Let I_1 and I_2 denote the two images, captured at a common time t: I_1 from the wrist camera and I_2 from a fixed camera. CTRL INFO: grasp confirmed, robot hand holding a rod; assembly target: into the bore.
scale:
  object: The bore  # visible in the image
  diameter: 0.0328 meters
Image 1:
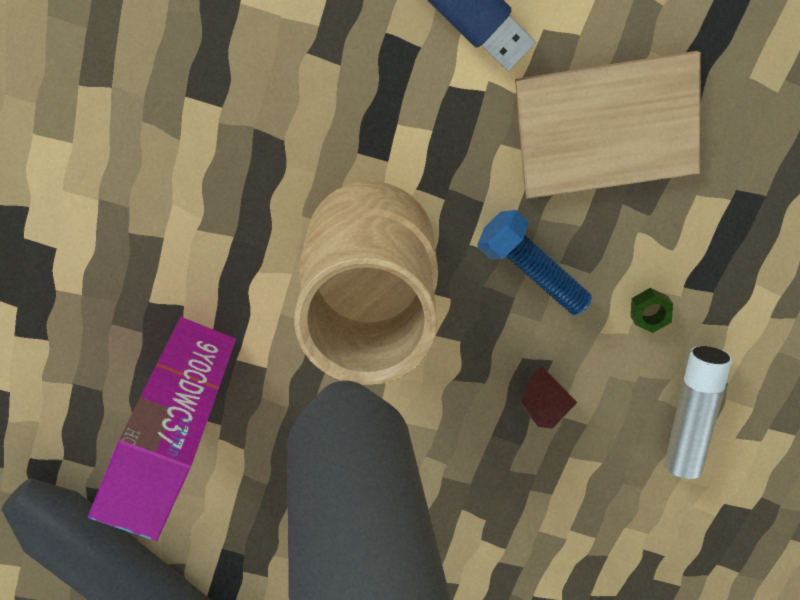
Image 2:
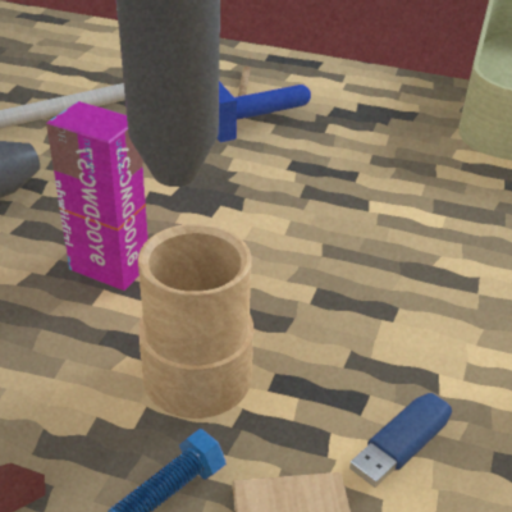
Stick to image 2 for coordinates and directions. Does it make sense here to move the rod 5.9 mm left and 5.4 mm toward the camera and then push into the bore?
No. That move goes the wrong way. Tilt the rod's rear end 7° away from the camera, pivoting on its tip. Shift the rod 5.9 mm right and 5.4 mm toward the camera. Then guide it straight in.
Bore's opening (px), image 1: [365, 324]
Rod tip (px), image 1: [344, 406]
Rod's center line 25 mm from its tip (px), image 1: [351, 466]
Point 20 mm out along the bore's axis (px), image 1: [363, 360]
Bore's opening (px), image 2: [195, 256]
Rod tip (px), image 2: [175, 172]
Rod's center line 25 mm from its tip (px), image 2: [172, 108]
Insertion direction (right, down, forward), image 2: [-0.03, 0.74, 0.68]
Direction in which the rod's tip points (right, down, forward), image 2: [-0.04, 0.65, 0.76]
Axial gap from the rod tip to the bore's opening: 31.6 mm
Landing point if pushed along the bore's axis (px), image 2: [178, 247]
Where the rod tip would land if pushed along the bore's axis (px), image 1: [349, 345]

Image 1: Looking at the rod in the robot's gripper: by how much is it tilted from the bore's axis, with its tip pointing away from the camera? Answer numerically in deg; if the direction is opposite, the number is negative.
1

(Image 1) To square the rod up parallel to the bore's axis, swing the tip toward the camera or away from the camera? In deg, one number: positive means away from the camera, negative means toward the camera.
-1
